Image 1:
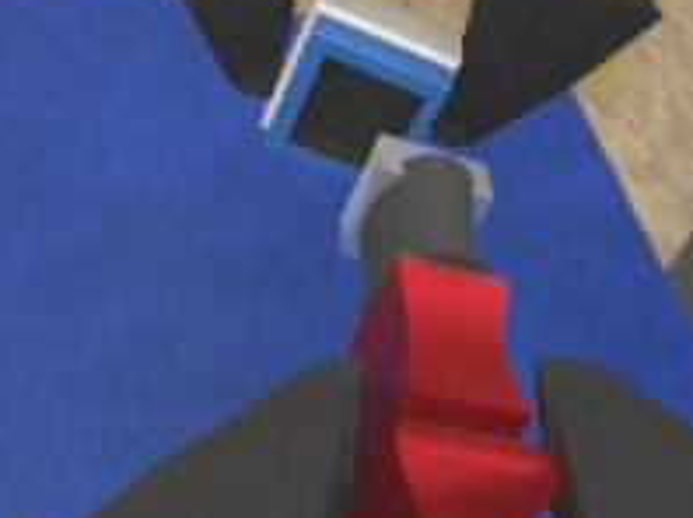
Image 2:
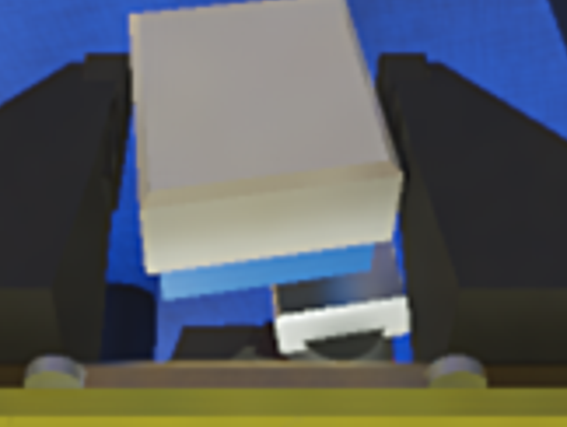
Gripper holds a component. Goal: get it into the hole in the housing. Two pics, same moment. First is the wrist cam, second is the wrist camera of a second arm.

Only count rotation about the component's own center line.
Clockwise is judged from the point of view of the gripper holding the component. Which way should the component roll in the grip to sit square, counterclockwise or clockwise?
Counterclockwise
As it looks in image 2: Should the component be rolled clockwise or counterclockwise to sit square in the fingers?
Clockwise
